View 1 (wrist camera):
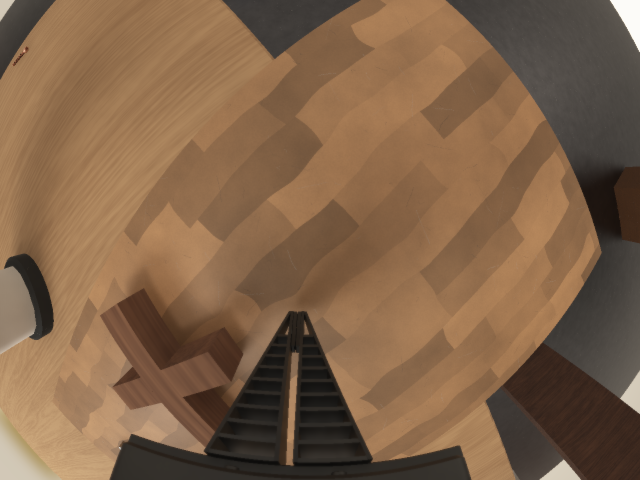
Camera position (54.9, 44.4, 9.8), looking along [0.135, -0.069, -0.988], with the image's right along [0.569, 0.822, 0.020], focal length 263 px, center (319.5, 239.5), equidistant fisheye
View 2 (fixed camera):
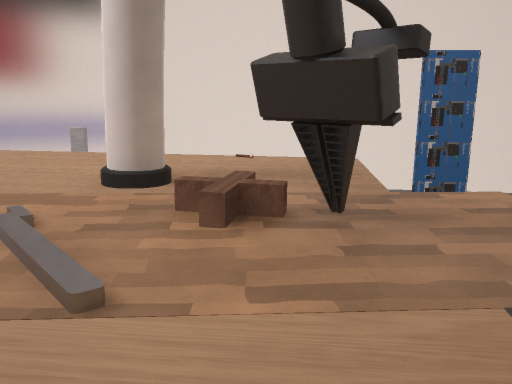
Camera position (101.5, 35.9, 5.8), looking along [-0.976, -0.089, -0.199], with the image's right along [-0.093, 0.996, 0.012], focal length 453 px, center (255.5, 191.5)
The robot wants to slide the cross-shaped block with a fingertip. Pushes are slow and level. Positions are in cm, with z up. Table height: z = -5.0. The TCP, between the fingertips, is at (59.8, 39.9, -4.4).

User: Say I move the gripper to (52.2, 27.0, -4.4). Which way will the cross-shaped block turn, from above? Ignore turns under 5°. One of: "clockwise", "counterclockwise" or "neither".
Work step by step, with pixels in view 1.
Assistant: The push goes from (297, 314) to (107, 312).
In view 1, it goes mostly left.
The center of mass is at (170, 374). Projected to the push's height, it's at (176, 367).
The push's line passes above the center of mass.
Pushing left, above the center of mass, turns it counterclockwise.
Answer: counterclockwise
